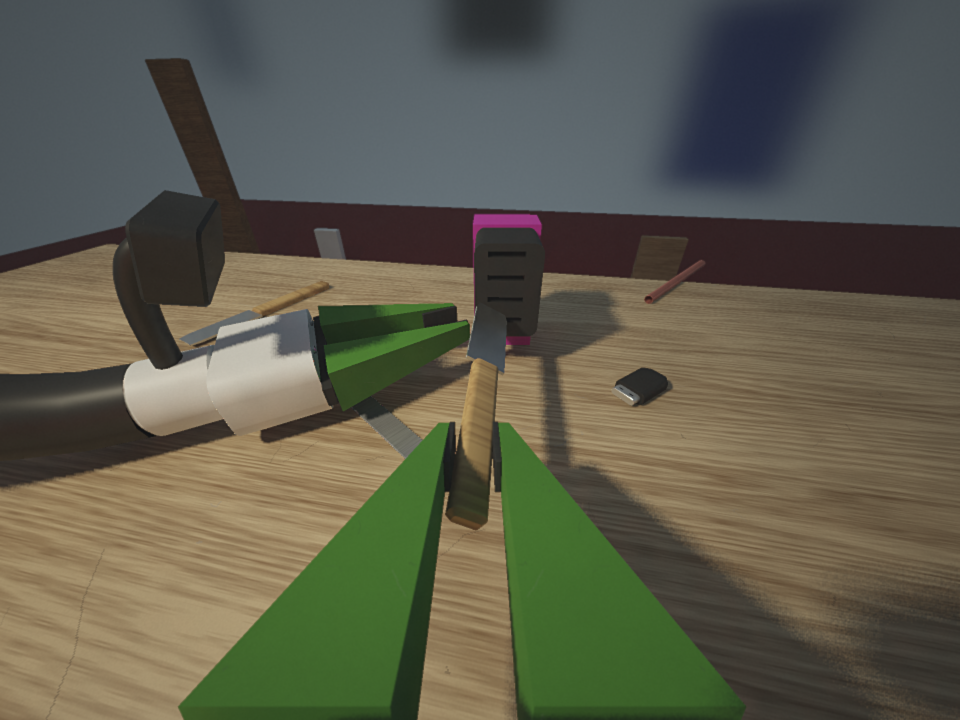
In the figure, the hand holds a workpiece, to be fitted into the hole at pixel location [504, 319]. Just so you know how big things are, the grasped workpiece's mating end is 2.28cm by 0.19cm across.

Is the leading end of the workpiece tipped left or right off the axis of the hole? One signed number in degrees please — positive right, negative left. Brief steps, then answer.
Leading end at (492, 309)
50 mm back along its center line: (487, 350)
If it were straight, that would be at (493, 348)
The difference has a component of 6.0 px left
At about 1.75 px/mm, that's 6.0 / 1.75 = 3.4 mm
Its back end leans asin(3.4 / 50) = 4° that way, so its leading end points right
=> 4

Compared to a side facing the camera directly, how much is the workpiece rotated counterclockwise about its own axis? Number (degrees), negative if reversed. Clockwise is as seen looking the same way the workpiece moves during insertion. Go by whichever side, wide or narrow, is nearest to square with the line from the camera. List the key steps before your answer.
Across its leading end, its midline runs from (479, 302) to (504, 315)
Square to the camera, that would run from (477, 307) to (506, 310)
So it's rolled about 23° clockwise
=> -23

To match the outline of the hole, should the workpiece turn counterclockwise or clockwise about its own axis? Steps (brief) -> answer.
Across its leading end, its midline runs from (479, 302) to (504, 315)
Matched to the hole, that would run from (477, 308) to (506, 309)
So it's rolled about 28° clockwise
=> counterclockwise

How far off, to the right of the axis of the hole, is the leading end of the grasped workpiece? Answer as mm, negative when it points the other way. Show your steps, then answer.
Leading end at (492, 309), hole at (504, 319)
Gap along the axis ≈ 5.5 mm
Pushed straight in, it lands at (492, 305)
Its miss has a component of 11.3 px left
Scale that way ≈ 1.41 px/mm
Offset = 11.3 / 1.41 = 8.0 mm
=> -8.0

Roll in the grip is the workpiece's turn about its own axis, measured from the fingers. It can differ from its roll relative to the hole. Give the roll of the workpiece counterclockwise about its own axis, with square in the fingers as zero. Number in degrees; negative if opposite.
-28

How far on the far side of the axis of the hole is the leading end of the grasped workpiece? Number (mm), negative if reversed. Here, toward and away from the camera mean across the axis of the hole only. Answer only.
-11.8

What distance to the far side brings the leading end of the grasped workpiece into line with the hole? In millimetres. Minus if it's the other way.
11.8

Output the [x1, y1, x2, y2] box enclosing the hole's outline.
[487, 317, 521, 322]

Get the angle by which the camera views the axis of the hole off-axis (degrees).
28°

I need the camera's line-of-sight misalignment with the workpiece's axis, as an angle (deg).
28°
